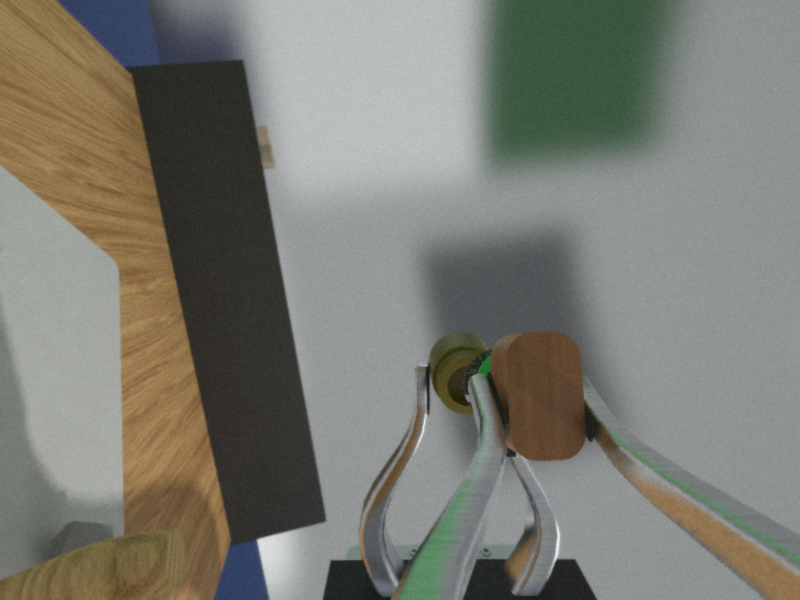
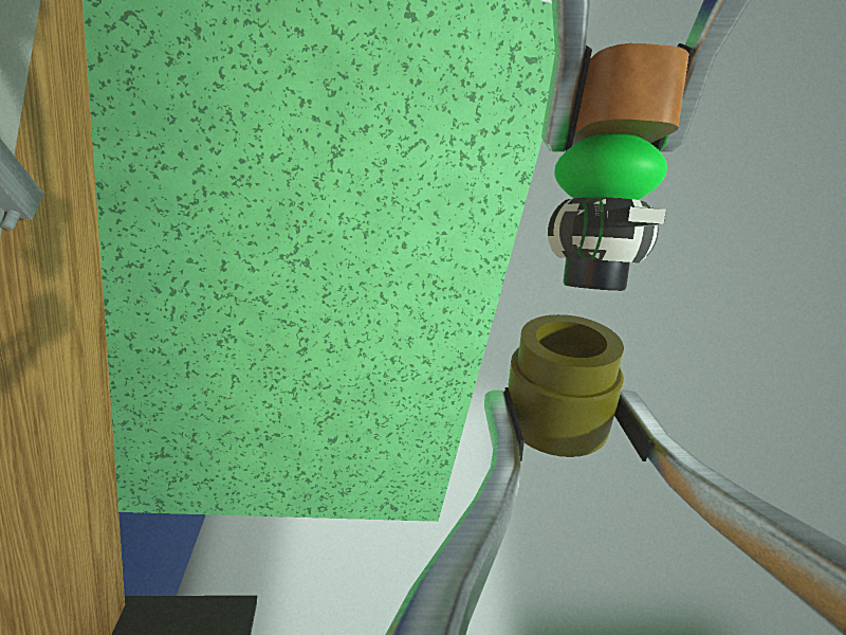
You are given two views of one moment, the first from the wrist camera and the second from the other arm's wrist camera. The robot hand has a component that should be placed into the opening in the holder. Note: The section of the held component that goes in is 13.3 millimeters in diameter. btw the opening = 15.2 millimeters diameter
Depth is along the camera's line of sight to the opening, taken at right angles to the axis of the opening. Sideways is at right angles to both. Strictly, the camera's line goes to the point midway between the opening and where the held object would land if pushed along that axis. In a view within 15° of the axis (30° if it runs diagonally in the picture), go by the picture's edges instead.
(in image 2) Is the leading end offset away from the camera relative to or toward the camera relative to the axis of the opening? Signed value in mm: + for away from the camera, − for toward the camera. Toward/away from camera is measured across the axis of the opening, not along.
7

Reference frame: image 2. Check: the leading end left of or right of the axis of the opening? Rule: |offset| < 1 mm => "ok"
right

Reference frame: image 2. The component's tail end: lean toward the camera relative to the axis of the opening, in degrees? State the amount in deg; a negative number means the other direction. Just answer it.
-21

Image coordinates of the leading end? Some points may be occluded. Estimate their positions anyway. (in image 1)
(489, 383)

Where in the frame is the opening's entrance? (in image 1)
(468, 386)

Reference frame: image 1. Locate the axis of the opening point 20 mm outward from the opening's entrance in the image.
(479, 414)

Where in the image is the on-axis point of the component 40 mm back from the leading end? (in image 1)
(538, 393)

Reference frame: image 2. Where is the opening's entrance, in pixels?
(571, 338)

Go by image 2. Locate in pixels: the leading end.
(593, 287)

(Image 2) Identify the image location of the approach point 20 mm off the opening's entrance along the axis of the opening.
(587, 253)

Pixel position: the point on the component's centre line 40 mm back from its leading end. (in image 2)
(617, 96)

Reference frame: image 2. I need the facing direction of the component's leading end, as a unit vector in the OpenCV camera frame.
[-0.07, 0.99, 0.15]

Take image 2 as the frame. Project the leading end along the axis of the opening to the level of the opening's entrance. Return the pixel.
(585, 325)

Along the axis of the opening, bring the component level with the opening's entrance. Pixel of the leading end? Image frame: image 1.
(483, 371)

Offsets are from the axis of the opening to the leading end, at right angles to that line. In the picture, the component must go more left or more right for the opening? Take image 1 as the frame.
More left

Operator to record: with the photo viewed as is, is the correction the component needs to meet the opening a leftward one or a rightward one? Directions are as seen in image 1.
Leftward
